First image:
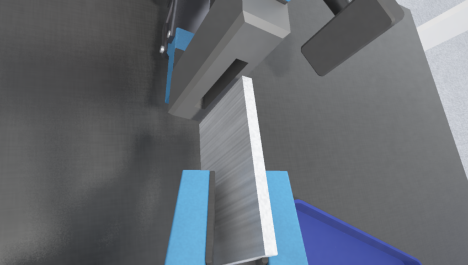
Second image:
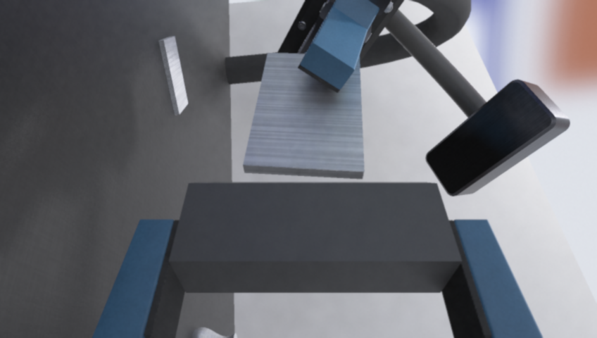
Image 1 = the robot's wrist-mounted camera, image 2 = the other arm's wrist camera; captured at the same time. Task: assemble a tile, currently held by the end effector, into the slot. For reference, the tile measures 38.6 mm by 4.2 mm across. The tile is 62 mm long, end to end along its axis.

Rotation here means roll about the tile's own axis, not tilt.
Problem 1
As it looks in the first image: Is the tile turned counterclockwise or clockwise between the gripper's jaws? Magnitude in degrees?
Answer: Clockwise, 28 degrees

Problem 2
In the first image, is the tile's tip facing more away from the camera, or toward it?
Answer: Away

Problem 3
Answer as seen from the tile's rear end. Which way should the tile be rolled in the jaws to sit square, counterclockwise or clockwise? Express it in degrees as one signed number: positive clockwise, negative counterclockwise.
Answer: -28
